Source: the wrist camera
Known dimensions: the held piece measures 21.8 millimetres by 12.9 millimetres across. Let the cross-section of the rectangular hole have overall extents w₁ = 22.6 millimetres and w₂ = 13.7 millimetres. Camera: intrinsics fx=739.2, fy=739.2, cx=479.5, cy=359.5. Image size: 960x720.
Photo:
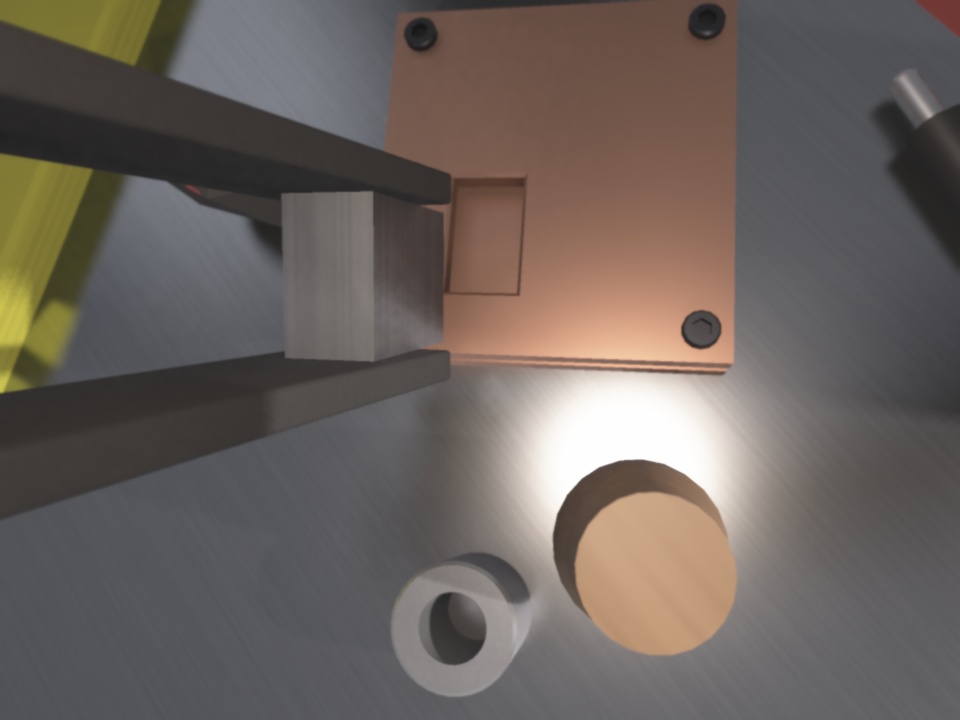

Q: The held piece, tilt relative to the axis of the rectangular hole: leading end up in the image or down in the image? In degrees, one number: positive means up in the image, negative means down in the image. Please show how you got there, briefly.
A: Leading end at (407, 277)
30 mm back along its center line: (331, 277)
If it were straight, that would be at (347, 211)
The difference has a component of 61.5 px down in the image
At about 7.19 px/mm, that's 61.5 / 7.19 = 8.6 mm
Its upper end leans asin(8.6 / 30) = 17° that way, so its leading end points up in the image
Final answer: 17
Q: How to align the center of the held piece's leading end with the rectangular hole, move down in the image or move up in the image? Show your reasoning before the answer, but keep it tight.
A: Leading end at (407, 277), rectangular hole at (483, 233)
Gap along the axis ≈ 11.0 mm
Pushed straight in, it lands at (423, 295)
Its miss has a component of 58.7 px down in the image
Scale that way ≈ 5.14 px/mm
Offset = 58.7 / 5.14 = 11.4 mm
Final answer: up
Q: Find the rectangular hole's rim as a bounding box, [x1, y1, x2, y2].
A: [443, 175, 524, 292]
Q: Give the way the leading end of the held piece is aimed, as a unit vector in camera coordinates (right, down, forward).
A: [0.24, -0.10, 0.96]
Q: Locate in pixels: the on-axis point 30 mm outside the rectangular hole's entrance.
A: (449, 161)
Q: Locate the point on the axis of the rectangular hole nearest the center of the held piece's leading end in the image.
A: (473, 210)
